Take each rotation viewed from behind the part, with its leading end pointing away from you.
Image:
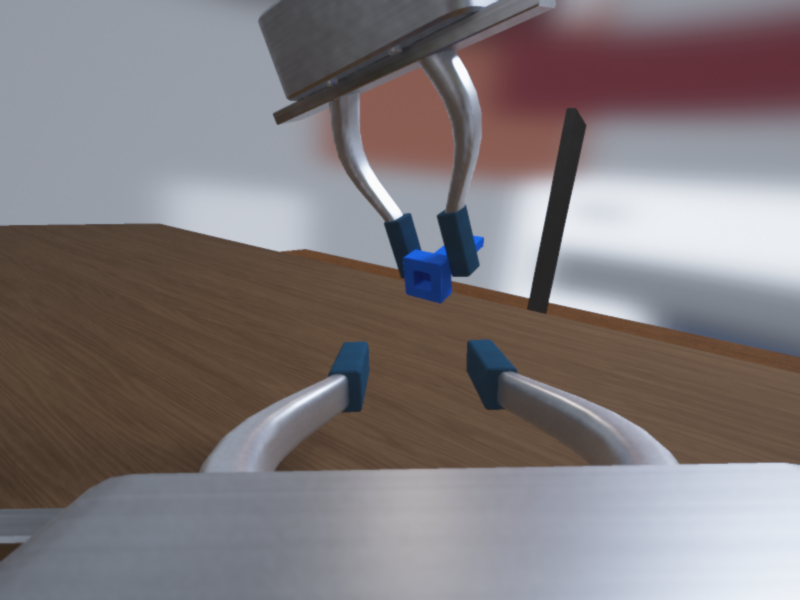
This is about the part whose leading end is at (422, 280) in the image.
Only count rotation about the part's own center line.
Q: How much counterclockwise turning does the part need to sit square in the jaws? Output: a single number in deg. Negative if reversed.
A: -14
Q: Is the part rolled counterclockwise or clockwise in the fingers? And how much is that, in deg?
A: 14 degrees counterclockwise
